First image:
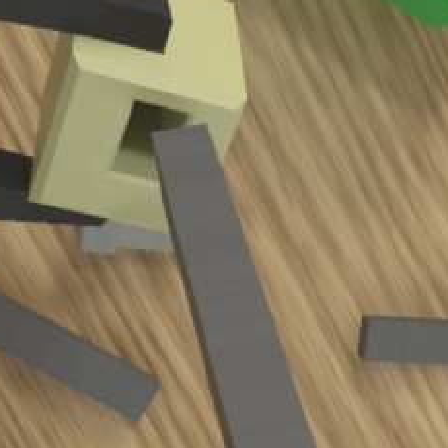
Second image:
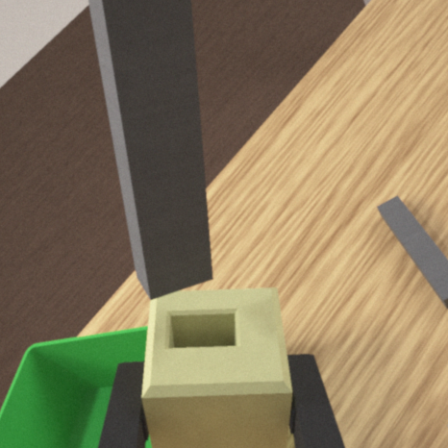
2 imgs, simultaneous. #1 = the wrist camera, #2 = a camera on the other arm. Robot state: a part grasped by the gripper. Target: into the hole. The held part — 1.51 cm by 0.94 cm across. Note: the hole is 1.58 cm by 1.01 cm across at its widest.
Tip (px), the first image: (184, 164)
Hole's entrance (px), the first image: (149, 145)
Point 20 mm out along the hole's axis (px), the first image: (150, 210)
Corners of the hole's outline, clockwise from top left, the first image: (134, 102), (189, 116), (163, 186), (110, 173)
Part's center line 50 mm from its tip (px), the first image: (244, 369)
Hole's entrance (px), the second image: (202, 328)
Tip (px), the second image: (174, 278)
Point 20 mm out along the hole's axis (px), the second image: (198, 267)
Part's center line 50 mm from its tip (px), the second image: (146, 56)
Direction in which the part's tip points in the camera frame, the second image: [0.06, 0.82, 0.56]
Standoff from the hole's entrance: 13 mm
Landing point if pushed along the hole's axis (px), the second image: (178, 315)
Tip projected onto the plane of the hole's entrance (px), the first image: (181, 125)
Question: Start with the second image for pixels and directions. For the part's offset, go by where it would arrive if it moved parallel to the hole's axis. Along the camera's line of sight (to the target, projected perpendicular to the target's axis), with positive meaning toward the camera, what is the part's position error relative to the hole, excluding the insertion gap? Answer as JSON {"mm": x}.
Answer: {"mm": -5}
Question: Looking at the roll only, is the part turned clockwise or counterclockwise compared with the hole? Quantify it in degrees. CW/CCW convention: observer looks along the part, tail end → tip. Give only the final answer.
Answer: Counterclockwise, 24°
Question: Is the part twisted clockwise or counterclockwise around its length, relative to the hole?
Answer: Counterclockwise
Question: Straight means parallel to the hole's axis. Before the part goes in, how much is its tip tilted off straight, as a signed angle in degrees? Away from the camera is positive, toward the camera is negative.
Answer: -7°
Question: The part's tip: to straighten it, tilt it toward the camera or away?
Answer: Away, by 7°.
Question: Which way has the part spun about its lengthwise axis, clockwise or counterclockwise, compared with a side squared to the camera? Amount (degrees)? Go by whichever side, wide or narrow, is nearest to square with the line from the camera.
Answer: Counterclockwise, 18°
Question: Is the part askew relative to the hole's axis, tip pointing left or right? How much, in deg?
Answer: Right, 1°
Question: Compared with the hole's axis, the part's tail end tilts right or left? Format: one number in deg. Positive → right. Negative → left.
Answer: -1
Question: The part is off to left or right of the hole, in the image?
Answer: Left
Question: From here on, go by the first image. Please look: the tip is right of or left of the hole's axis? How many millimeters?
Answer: Right, 6 mm
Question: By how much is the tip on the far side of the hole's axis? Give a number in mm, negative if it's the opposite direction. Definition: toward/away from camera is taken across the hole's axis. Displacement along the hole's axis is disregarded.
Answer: -4
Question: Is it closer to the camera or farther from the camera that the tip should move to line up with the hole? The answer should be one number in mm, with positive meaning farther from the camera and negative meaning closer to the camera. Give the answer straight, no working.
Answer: 4
